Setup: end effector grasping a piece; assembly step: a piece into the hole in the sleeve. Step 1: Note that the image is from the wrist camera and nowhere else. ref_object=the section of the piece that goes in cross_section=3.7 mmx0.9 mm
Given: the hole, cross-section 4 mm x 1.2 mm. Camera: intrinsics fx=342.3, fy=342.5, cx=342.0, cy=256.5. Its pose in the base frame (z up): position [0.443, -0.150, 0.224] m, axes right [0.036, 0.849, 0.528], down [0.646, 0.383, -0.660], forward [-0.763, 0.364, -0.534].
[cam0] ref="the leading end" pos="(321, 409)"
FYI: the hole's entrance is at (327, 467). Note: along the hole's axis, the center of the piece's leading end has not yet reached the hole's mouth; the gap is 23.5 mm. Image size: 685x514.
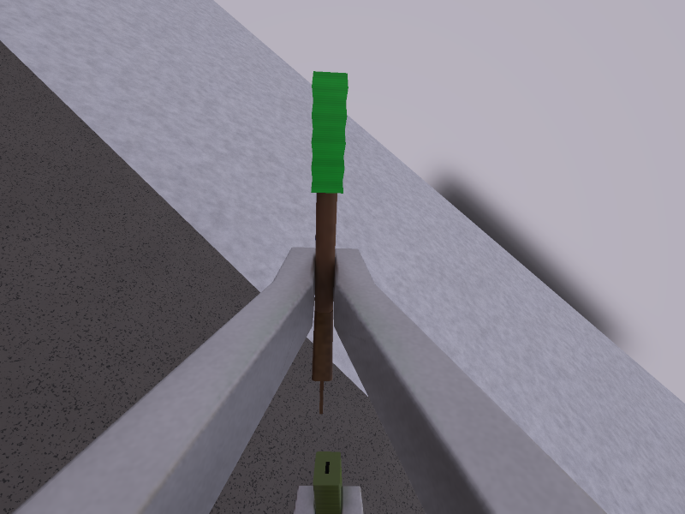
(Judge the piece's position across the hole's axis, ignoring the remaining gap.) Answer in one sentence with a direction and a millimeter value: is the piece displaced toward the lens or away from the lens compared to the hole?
It is displaced 1.5 mm away from the lens.

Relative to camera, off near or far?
Far

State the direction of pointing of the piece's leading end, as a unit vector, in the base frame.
[0.28, 0.46, -0.84]

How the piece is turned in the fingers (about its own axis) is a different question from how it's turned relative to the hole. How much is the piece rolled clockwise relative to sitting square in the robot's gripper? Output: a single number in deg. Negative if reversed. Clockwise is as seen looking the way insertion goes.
-1.6

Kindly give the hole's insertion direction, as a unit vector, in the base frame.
[0.28, 0.52, -0.80]

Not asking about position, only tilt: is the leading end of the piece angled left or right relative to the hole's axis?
left

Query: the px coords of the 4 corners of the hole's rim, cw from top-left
(325, 461), (329, 461), (328, 473), (324, 473)

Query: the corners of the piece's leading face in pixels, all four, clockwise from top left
(319, 404), (322, 404), (322, 414), (319, 414)

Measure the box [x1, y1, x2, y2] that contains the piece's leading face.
[319, 404, 322, 414]

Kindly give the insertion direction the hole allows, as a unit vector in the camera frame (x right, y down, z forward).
[0.03, 0.92, 0.40]

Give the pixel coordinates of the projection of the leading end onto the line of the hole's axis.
(323, 413)

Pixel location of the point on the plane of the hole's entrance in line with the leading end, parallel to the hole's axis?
(325, 463)

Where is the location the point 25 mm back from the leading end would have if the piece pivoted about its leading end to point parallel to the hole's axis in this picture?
(315, 338)
